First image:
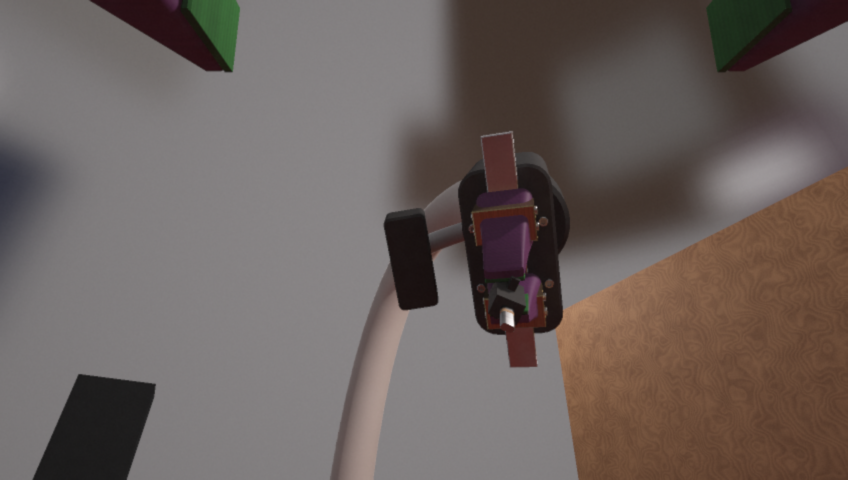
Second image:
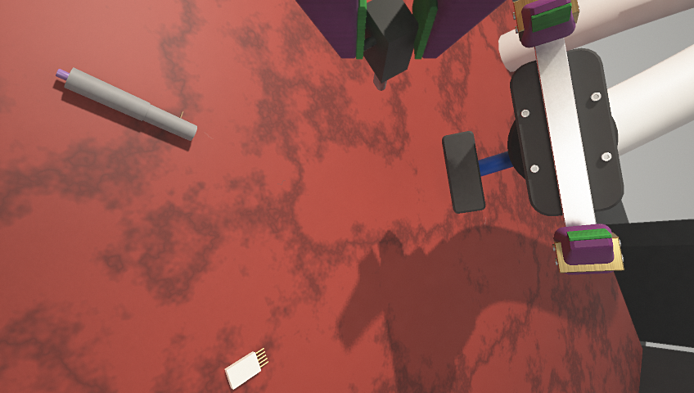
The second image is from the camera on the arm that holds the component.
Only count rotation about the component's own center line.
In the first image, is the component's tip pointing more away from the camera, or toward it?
toward

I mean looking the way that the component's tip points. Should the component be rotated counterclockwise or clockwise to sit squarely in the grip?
clockwise
